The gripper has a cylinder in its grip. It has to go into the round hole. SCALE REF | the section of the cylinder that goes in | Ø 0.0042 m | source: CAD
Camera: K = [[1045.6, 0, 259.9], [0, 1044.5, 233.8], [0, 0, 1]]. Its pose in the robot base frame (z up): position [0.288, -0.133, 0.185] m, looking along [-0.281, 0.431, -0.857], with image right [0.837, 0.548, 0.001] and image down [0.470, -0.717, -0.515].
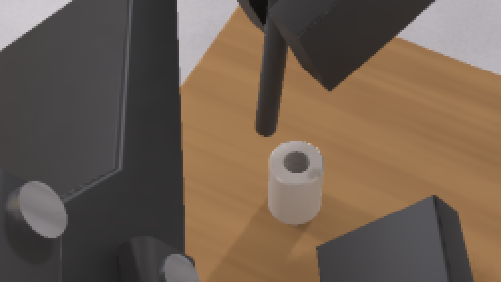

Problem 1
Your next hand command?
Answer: Swing the cylinder's tail end 4° left and 4° farther from the camera, pivoting on its leading end. Move the cylinder 6.1 mm right and 2.5 mm closer to the camera. Then guide it straight in.

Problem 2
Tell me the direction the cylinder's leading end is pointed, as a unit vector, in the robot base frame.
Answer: [-0.09, 0.03, -1.00]

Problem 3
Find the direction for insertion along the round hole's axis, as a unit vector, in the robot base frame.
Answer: [0.00, 0.00, -1.00]

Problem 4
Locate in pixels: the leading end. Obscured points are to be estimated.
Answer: [266, 129]

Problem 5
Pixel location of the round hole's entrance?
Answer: [296, 162]

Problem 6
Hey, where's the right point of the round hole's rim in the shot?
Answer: [310, 162]

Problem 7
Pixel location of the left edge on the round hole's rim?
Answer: [283, 161]

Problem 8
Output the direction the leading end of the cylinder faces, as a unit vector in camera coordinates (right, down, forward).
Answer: [-0.06, 0.45, 0.89]

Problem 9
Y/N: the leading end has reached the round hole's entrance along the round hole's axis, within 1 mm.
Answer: No

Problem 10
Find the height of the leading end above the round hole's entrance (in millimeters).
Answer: 7.0 mm

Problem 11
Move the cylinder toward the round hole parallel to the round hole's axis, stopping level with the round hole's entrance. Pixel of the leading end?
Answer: [265, 150]

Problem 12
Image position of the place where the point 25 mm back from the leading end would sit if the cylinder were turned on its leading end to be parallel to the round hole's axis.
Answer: [266, 40]
